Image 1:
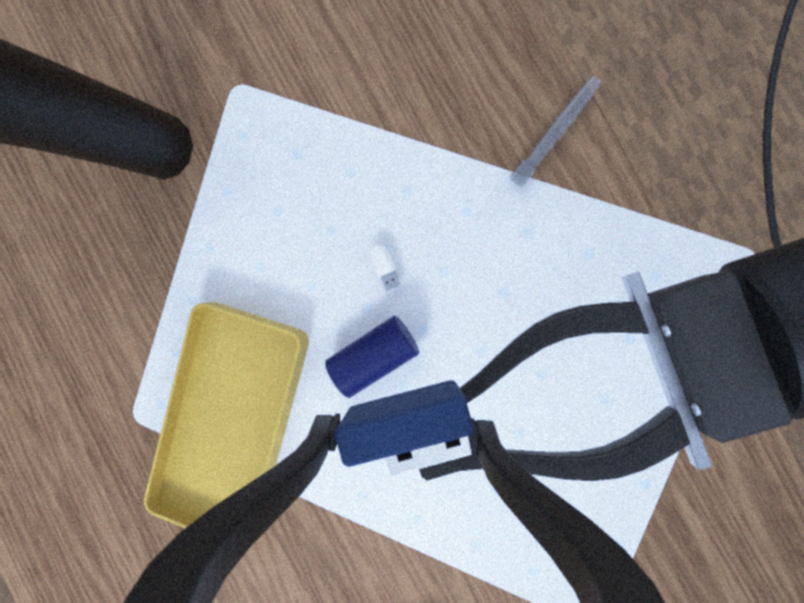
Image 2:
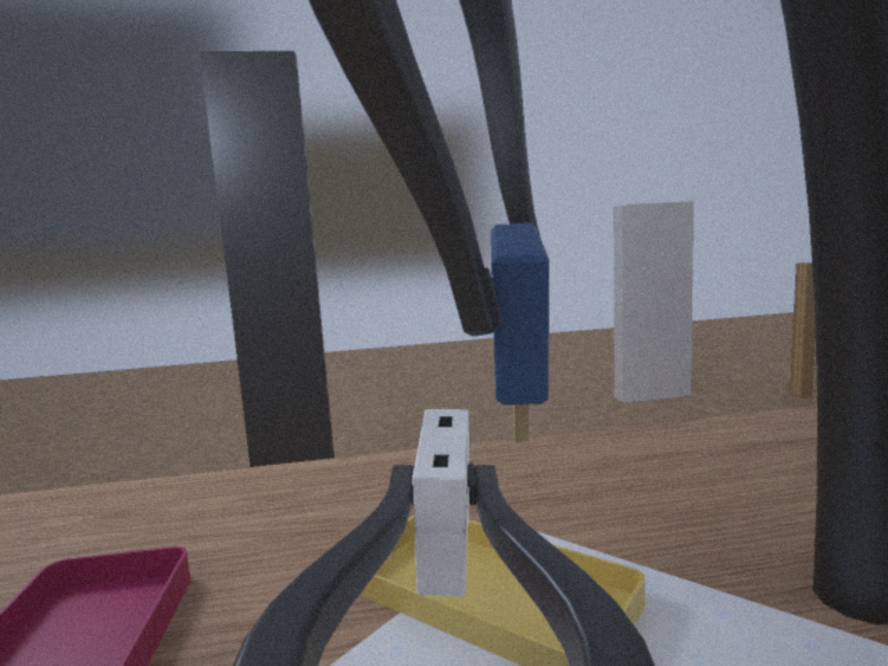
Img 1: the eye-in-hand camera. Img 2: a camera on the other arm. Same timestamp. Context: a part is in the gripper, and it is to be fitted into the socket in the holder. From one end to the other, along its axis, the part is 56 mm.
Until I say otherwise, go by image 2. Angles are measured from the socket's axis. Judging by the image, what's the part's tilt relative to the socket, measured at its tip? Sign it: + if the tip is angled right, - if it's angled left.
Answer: 3°

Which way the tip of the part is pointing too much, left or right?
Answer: It points too much to the right.

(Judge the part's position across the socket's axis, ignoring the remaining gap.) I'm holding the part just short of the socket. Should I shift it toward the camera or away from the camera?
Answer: I should shift it toward the camera.

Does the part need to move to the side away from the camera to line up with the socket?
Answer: No

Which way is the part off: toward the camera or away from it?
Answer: Away from the camera, 4.0 mm.

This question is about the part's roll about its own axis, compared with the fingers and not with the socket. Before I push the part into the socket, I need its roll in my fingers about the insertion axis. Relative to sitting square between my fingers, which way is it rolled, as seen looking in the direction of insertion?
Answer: Counterclockwise

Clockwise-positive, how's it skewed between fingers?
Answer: -17°

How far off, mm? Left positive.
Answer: -22.9 mm

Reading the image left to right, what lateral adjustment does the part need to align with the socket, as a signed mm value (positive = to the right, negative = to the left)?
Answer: -22.9 mm
